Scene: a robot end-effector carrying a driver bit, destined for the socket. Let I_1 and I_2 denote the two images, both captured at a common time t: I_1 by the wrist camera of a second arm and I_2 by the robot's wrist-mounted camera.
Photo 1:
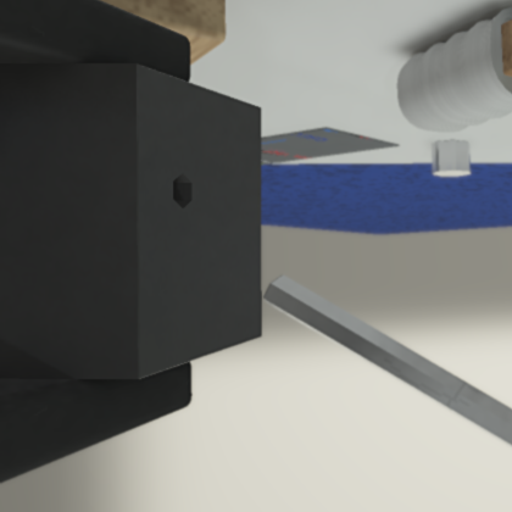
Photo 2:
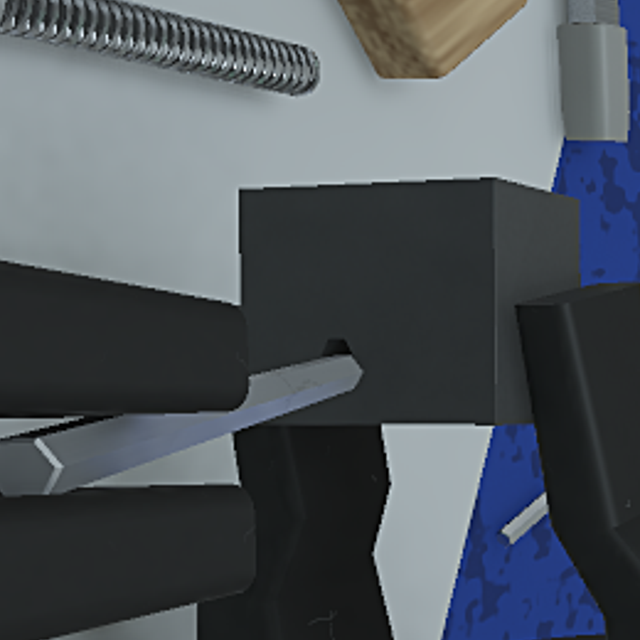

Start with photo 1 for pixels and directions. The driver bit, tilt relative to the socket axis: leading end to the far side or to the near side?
far side
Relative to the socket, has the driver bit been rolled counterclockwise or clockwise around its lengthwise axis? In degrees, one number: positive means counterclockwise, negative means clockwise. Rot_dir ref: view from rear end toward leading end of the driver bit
+2
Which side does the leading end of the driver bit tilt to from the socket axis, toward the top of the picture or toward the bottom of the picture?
up
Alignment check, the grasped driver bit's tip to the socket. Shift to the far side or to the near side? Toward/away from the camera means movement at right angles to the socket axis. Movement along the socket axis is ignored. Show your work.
Photo 1: leading end at (274, 288), socket at (182, 190)
Photo 2: leading end at (342, 372), socket at (336, 355)
Let g be the gap along the axis, d the offset away from photo 1's camera, and s the offset downward in photo 1
s ≈ 11.4 mm
In photo 1 it looks 8.7 mm out along the axis: 0.86 g + 0.52 d - 0.04 s = 8.7
In photo 2 it looks 1.7 mm across the axis (down is positive): -1.0 d - 0.03 s = 1.7
Solving: g = 11.9 mm, d = -2.0 mm
Final answer: far side
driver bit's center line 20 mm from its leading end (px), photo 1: (421, 375)
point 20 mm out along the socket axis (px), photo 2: (184, 346)
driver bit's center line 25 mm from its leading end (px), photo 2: (267, 394)
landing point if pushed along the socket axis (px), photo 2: (423, 375)
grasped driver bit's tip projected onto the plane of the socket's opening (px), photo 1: (170, 288)
